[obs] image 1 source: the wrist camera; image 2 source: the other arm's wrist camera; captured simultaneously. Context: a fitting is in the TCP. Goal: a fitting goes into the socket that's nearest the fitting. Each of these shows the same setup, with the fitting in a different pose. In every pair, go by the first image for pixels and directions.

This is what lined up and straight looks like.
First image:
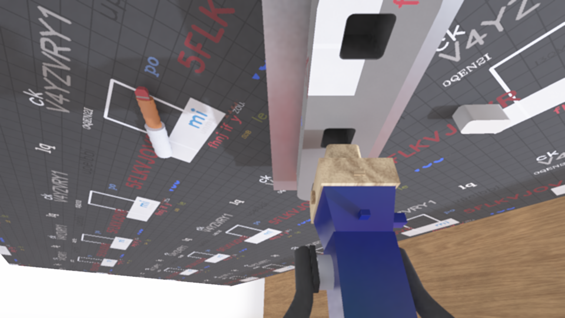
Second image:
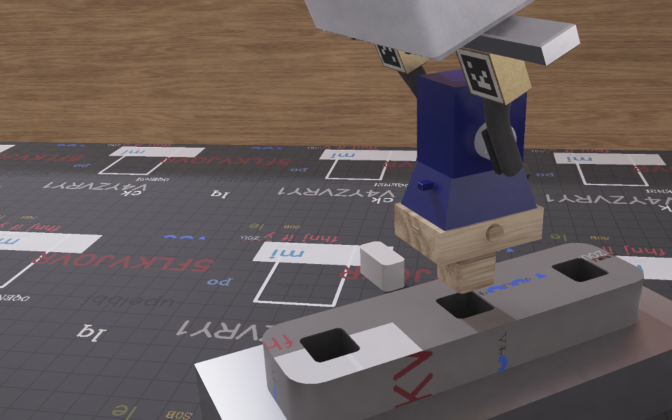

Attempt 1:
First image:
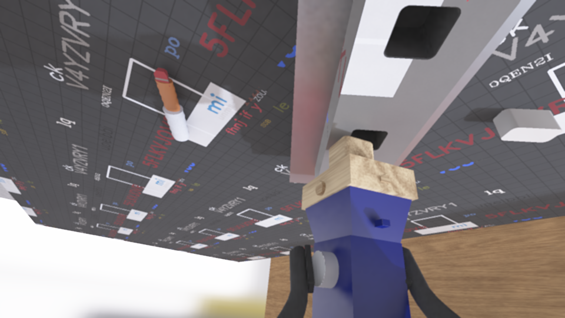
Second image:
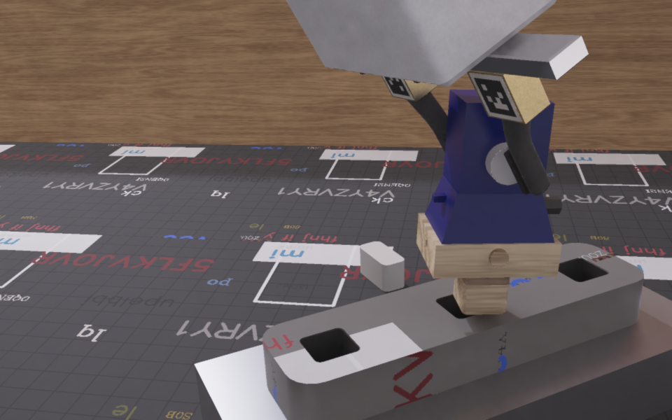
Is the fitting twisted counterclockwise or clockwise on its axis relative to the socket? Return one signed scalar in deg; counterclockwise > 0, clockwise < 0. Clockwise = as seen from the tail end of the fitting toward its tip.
-21
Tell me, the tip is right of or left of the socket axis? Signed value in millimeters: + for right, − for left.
-8.0
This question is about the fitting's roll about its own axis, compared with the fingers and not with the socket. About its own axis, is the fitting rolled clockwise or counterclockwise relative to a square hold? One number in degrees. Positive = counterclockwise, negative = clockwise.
-20
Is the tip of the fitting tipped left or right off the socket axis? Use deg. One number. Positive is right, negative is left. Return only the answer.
1
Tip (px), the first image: (349, 146)
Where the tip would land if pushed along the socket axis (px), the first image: (349, 139)
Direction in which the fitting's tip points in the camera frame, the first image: [0.09, -0.89, 0.45]
